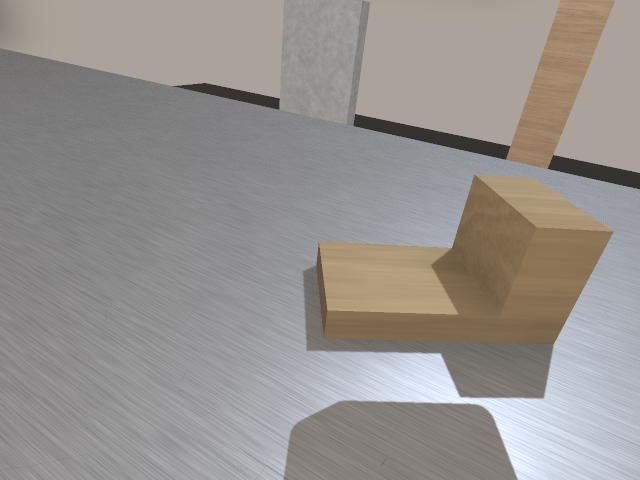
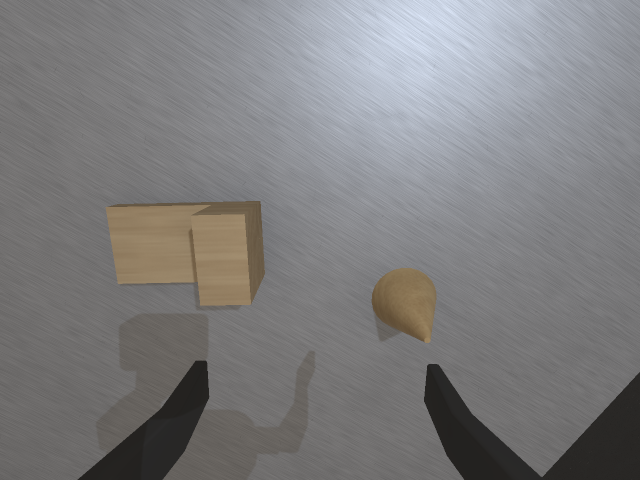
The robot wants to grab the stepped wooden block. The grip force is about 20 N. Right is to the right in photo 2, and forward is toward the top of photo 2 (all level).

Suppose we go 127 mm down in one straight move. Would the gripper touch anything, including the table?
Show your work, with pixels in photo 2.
Path of the gripper's tip: [316, 381] to [318, 272]
Height above the table: 159 mm to 32 mm
After 99 mm, a finger hits the stepped wooden block at [247, 274].
Answer: Yes
